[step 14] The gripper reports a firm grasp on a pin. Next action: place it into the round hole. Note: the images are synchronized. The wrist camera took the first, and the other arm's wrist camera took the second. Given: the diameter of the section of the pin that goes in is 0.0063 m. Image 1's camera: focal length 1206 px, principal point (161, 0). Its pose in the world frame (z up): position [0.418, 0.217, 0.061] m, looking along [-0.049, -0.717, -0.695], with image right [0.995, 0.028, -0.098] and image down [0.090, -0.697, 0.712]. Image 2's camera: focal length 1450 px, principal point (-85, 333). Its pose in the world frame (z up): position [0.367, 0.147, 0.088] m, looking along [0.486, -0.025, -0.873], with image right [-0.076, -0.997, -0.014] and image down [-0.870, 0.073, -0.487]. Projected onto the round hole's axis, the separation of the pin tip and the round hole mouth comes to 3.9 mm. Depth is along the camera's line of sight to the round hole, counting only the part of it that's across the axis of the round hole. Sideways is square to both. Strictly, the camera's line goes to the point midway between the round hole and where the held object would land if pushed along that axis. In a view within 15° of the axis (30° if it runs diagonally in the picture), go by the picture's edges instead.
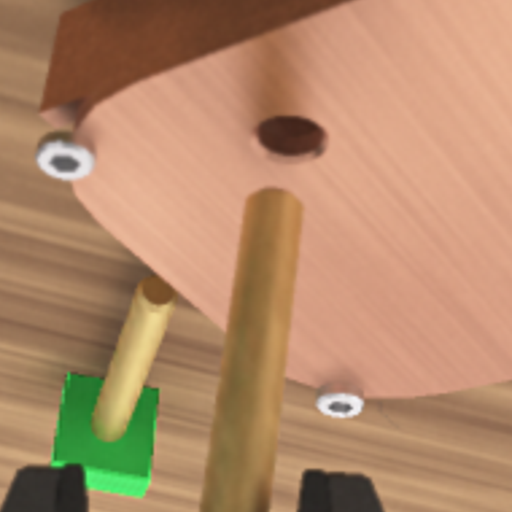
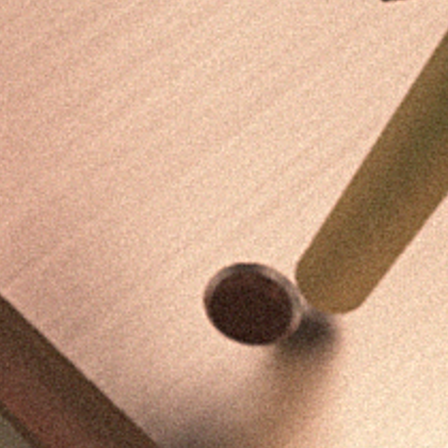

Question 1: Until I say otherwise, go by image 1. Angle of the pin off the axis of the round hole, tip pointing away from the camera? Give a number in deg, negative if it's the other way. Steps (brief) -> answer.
If it were straight, the pin would be seen about 55° from end-on
It's seen about 59° from end-on
Its rear end leans 59 - 55 = 4° away from the camera, so its tip points toward the camera
Answer: -4
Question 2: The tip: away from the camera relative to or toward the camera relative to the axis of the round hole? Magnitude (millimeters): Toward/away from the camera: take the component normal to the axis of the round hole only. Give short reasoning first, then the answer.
Image 1: tip at (275, 199), round hole at (289, 140)
Image 2: tip at (329, 284), round hole at (252, 303)
Let g be the gap along the axis, d the offset away from image 1's camera, and s the offset to the right in image 1
s ≈ -1.3 mm
In image 1 it looks 6.4 mm out along the axis: 0.79 g + 0.62 d = 6.4
In image 2 it looks 5.3 mm across the axis (right is positive): 0.84 d - 0.54 s = 5.3
Solving: g = 3.8 mm, d = 5.5 mm
Answer: 5.5 mm away
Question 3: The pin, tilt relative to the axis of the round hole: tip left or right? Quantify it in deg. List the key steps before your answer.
Tip at (275, 199)
30 mm back along its center line: (238, 479)
If it were straight, that would be at (264, 473)
The difference has a component of 25.9 px left
At about 11.02 px/mm, that's 25.9 / 11.02 = 2.4 mm
Its rear end leans asin(2.4 / 30) = 5° that way, so its tip points right
Answer: 5 deg right
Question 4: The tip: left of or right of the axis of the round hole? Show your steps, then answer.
Tip at (275, 199), round hole at (289, 140)
Gap along the axis ≈ 3.9 mm
Pushed straight in, it lands at (276, 170)
Its miss has a component of 12.1 px left
Scale that way ≈ 9.29 px/mm
Offset = 12.1 / 9.29 = 1.3 mm
Answer: Left
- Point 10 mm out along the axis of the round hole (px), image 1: (287, 218)
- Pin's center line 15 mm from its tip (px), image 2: (395, 191)
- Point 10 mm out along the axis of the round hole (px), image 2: (276, 240)
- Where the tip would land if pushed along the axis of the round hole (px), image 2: (318, 308)
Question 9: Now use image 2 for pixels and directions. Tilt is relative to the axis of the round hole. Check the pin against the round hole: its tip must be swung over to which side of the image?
Right
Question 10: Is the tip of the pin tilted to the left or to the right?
The tip is tilted to the left.
